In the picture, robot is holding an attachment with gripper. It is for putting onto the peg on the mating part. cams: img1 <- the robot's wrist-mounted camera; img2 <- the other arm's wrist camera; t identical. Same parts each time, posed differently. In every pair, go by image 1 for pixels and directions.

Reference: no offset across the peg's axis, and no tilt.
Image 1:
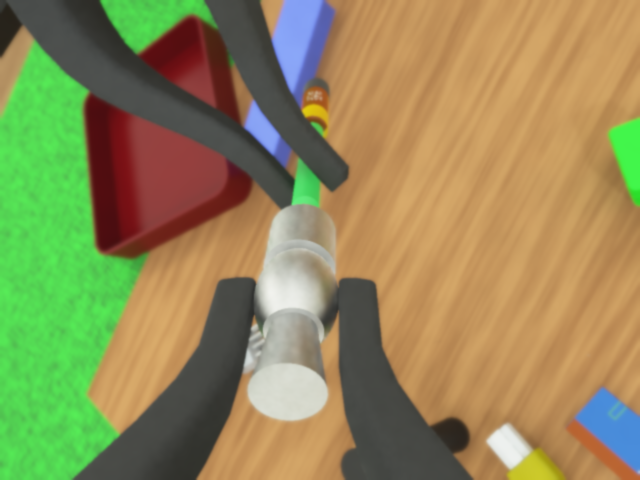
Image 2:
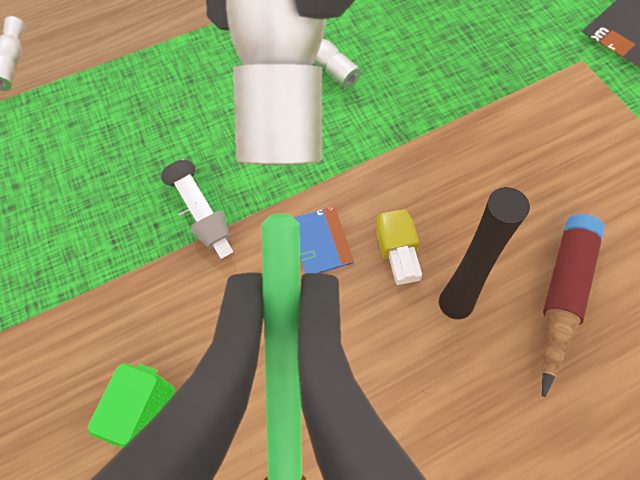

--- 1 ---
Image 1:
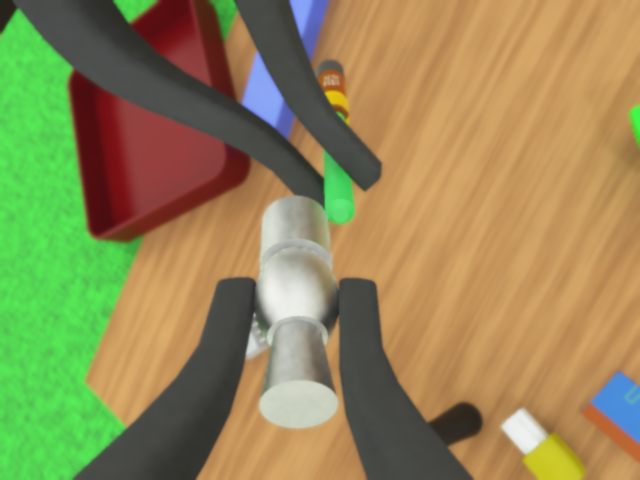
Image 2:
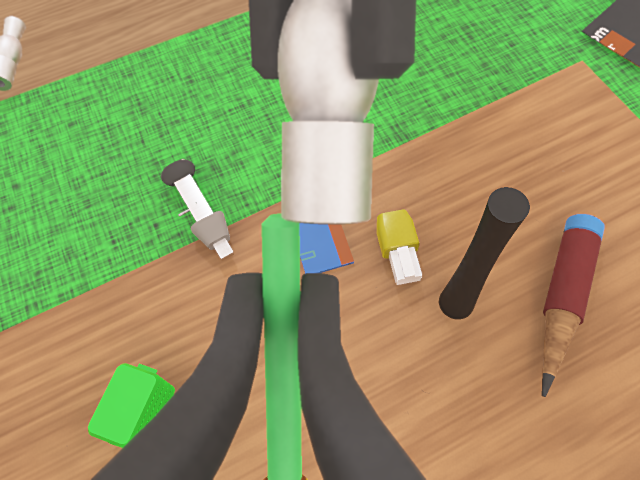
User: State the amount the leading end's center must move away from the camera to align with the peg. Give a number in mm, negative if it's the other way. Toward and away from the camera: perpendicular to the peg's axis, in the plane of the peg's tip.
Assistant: -1.2
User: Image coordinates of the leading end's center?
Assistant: (295, 222)
